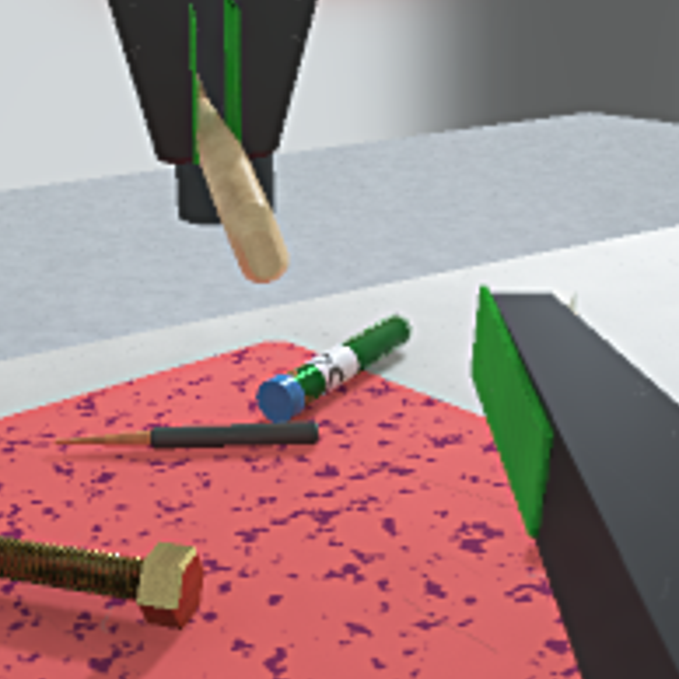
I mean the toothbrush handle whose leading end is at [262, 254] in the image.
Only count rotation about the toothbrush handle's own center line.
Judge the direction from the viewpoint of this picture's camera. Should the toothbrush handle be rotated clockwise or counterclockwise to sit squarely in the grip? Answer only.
Clockwise
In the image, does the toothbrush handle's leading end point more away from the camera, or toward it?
Toward
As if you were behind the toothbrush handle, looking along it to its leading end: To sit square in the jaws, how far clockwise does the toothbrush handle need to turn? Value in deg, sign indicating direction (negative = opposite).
-19
